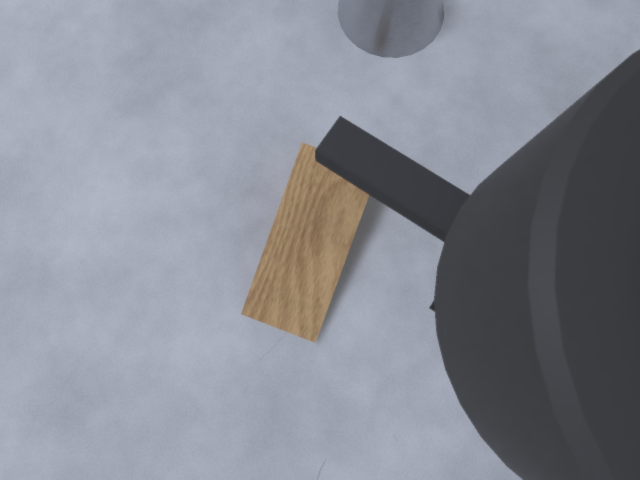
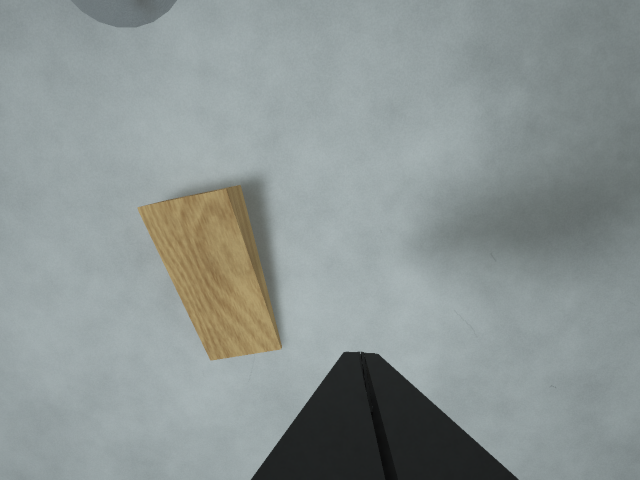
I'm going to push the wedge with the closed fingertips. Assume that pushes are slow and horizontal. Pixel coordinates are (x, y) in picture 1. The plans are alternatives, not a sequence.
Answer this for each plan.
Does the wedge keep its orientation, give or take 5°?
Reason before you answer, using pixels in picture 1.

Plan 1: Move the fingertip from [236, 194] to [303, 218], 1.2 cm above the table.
Center of mass: [317, 223]
Looking along the push, its line passes 0.1 cm right of the center of mass.
That leaves almost no lever to turn it.
Answer: Yes.

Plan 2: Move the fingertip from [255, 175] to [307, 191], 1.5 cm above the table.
Center of mass: [317, 223]
Looking along the push, its line passes 1.4 cm left of the center of mass.
Pushing on the left turns it clockwise.
Answer: No.

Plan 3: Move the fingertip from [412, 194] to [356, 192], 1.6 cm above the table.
Center of mass: [317, 223]
Looking along the push, its line passes 1.6 cm right of the center of mass.
Pushing on the right turns it counterclockwise.
Answer: No.

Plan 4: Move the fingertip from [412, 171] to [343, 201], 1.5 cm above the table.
Center of mass: [317, 223]
Looking along the push, its line passes 0.4 cm right of the center of mass.
The fingertip meets that side 45° from head-on, so it slides along it, and the force ends up right of the center of mass.
That turns it counterclockwise.
Answer: No.

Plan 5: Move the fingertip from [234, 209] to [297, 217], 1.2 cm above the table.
Center of mass: [317, 223]
Looking along the push, its line passes 0.1 cm left of the center of mass.
That leaves almost no lever to turn it.
Answer: Yes.

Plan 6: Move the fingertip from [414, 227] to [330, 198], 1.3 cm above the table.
Center of mass: [317, 223]
Looking along the push, its line passes 1.5 cm right of the center of mass.
Pushing on the right turns it counterclockwise.
Answer: No.
